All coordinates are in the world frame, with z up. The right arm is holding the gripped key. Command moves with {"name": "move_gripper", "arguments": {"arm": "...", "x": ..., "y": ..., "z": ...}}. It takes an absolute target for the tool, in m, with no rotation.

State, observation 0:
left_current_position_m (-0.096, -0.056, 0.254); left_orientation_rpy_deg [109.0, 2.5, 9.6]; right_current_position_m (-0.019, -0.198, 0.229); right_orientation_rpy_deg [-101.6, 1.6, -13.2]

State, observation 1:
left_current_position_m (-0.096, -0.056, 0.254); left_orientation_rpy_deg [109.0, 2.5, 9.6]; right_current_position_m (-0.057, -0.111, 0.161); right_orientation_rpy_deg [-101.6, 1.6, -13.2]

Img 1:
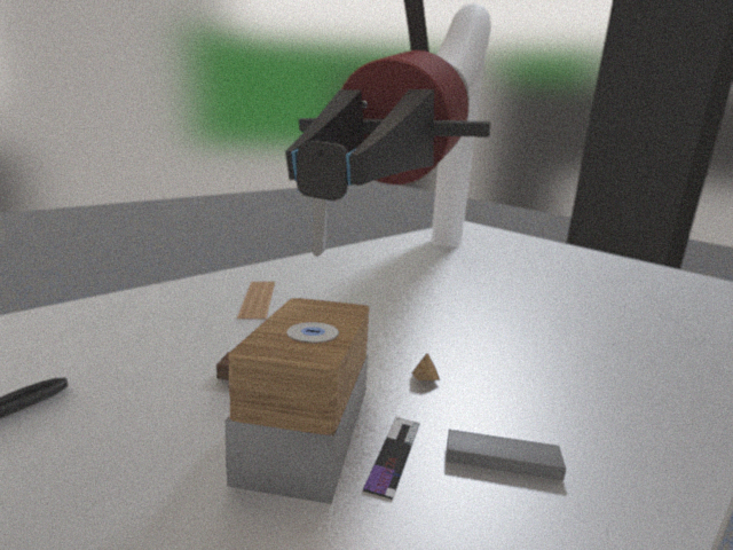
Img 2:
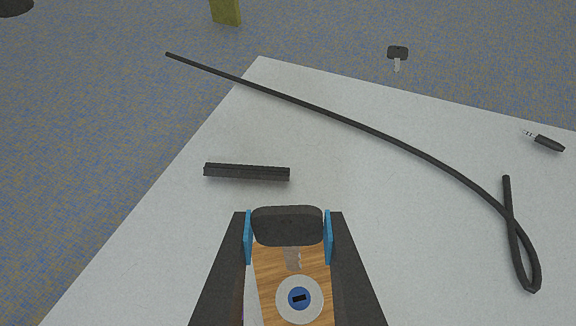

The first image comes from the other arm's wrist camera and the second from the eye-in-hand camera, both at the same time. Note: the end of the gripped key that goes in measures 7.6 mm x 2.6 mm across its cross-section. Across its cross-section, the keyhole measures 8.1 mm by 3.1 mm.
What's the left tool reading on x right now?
-0.096 m
